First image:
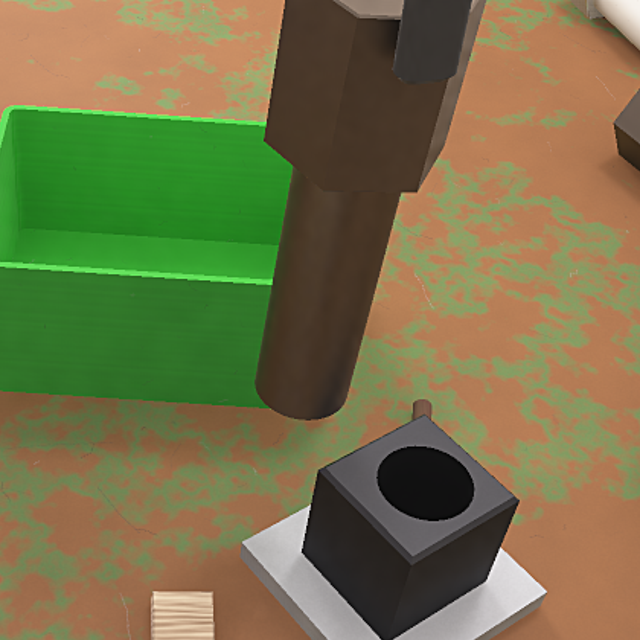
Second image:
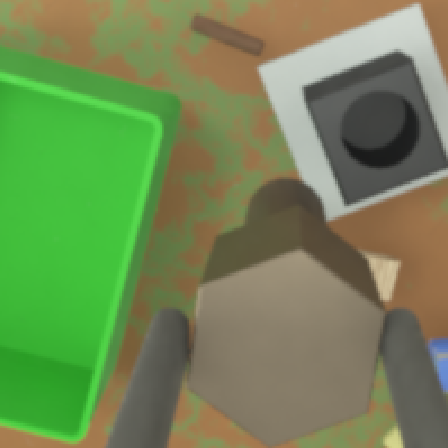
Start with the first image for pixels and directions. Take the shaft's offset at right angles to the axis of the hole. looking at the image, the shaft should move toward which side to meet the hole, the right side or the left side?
the right side
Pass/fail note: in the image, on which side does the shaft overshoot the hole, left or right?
Left
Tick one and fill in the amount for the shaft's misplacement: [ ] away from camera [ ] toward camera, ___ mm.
Away from camera, 15.5 mm
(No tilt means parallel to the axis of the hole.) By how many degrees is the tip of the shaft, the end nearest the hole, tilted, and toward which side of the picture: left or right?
2° to the left
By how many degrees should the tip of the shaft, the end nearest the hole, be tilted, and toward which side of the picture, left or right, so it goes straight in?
2° to the right
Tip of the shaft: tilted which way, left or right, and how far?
2° to the left
